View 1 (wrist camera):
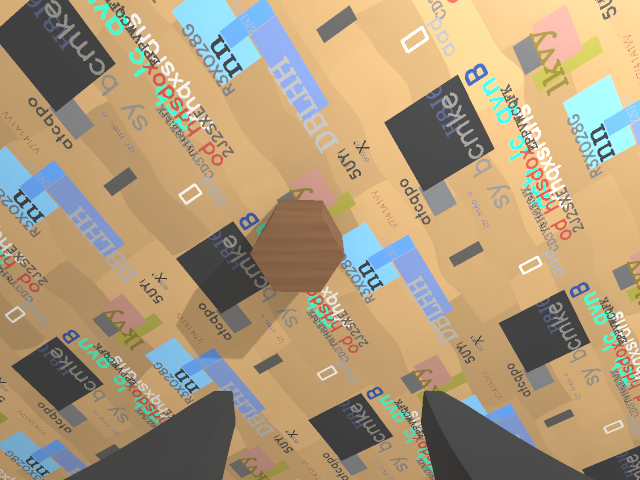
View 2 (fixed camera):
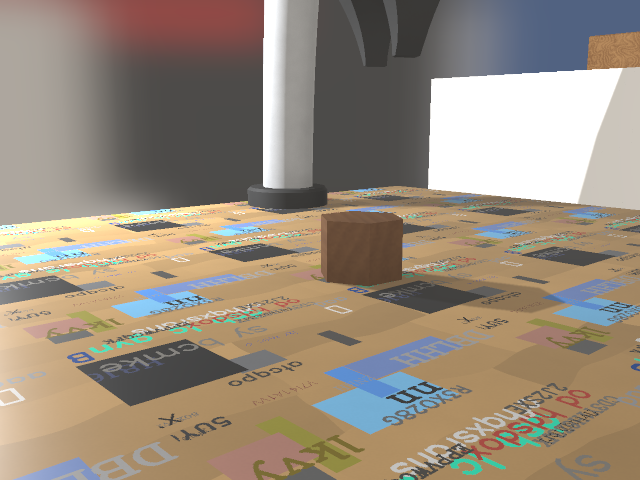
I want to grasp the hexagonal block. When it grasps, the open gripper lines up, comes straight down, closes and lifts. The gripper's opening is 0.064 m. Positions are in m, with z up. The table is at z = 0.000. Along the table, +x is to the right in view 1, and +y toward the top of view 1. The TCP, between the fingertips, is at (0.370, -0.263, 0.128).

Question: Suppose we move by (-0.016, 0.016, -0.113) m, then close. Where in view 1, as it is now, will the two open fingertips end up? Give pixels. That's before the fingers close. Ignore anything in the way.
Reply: (248, 248) and (354, 247)

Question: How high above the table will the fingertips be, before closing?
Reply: 0.015 m

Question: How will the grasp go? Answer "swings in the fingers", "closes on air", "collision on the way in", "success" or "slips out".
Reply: success

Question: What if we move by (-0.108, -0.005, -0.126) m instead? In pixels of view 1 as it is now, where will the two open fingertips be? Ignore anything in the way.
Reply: (115, 271) and (211, 271)

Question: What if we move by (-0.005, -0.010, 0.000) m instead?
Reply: (220, 430) and (403, 430)

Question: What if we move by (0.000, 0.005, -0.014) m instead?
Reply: (241, 367) and (414, 367)

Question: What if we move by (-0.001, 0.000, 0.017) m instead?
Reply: (216, 449) and (432, 449)
